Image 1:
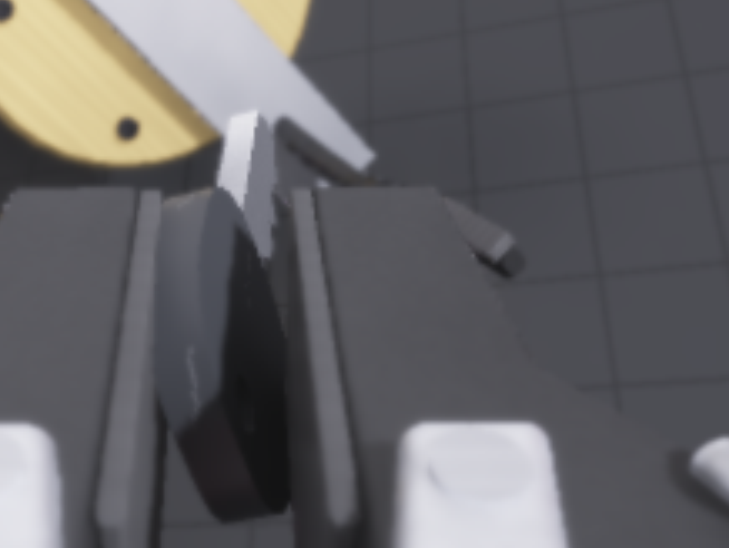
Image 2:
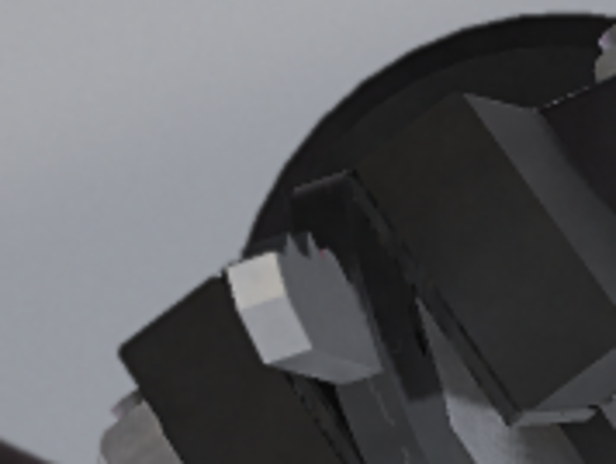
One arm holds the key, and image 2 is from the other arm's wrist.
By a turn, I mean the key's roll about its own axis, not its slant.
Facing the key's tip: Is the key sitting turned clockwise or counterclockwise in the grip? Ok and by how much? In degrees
17.8° clockwise

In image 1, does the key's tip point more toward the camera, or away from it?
Away

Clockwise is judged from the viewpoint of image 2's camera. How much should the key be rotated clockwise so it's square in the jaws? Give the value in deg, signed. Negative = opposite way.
-17.8

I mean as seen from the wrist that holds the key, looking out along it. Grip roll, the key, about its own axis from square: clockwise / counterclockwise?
Counterclockwise

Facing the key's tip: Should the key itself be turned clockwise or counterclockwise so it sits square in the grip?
Counterclockwise
